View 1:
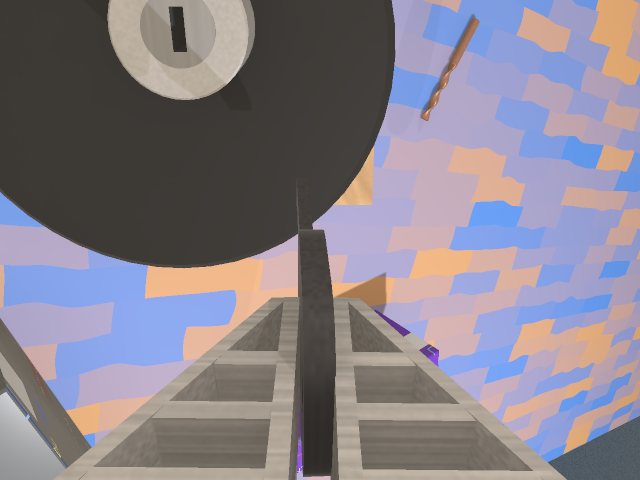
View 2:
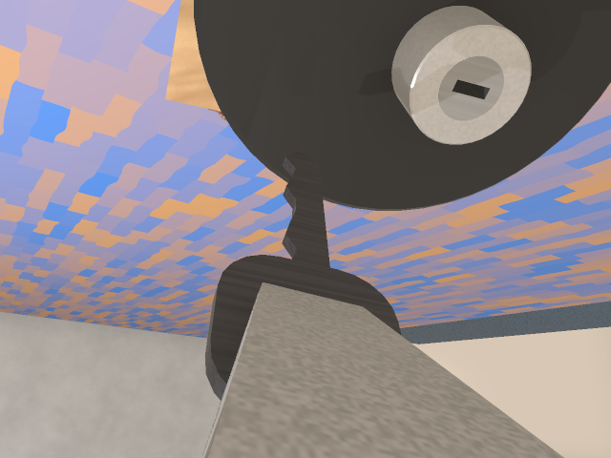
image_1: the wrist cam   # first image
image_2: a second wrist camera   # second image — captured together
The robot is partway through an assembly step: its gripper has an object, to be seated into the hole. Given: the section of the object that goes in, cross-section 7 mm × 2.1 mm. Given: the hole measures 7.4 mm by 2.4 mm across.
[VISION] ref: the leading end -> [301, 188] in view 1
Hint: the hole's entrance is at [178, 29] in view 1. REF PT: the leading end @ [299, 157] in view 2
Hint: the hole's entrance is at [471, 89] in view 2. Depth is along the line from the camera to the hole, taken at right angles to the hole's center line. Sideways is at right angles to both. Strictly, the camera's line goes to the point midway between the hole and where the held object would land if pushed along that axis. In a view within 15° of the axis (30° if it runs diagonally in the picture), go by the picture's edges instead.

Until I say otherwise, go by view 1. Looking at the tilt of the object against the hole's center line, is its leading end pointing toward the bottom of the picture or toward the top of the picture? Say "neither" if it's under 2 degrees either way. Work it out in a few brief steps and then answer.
Leading end at [301, 188]
50 mm back along its center line: [314, 371]
If it were straight, that would be at [296, 338]
The difference has a component of 34.4 px toward the bottom of the picture
At about 7.19 px/mm, that's 34.4 / 7.19 = 4.8 mm
Its tail end leans asin(4.8 / 50) = 6° that way, so its leading end points toward the top of the picture
Answer: Up
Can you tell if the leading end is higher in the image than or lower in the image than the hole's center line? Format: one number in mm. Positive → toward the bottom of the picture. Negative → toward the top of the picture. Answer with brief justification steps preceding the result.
Leading end at [301, 188], hole at [178, 29]
Gap along the axis ≈ 1.3 mm
Pushed straight in, it lands at [301, 185]
Its miss has a component of 156.2 px toward the bottom of the picture
Scale that way ≈ 5.45 px/mm
Offset = 156.2 / 5.45 = 28.7 mm
Answer: 28.7
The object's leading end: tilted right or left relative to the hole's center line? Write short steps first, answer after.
Leading end at [301, 188]
50 mm back along its center line: [314, 371]
If it were straight, that would be at [296, 338]
The difference has a component of 18.2 px right
At about 8.78 px/mm, that's 18.2 / 8.78 = 2.1 mm
Its tail end leans asin(2.1 / 50) = 2° that way, so its leading end points left
Answer: Left
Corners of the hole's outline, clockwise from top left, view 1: [168, 6], [182, 6], [187, 51], [173, 51]
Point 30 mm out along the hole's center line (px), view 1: [126, 48]
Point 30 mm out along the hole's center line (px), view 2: [548, 168]
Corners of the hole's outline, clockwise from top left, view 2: [457, 79], [490, 88], [484, 99], [451, 91]
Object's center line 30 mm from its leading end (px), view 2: [305, 257]
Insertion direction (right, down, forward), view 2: [-0.14, -0.60, 0.79]
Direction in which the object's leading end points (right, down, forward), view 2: [-0.04, -0.61, 0.79]
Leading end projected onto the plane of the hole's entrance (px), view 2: [299, 154]
